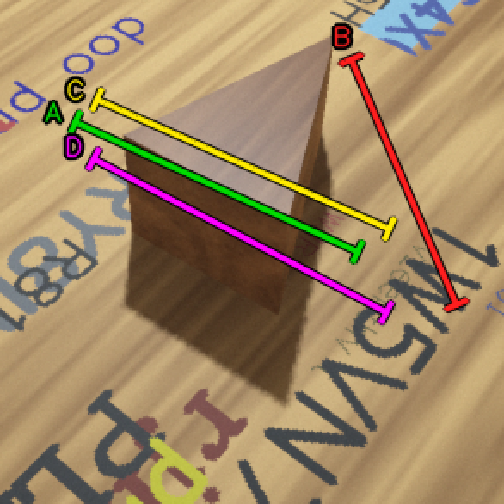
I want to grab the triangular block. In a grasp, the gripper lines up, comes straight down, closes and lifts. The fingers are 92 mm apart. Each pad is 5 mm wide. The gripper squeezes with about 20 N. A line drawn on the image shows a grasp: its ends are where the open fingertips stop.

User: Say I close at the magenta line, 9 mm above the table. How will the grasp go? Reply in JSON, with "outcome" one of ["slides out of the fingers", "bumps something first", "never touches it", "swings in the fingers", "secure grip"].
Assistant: {"outcome": "secure grip"}
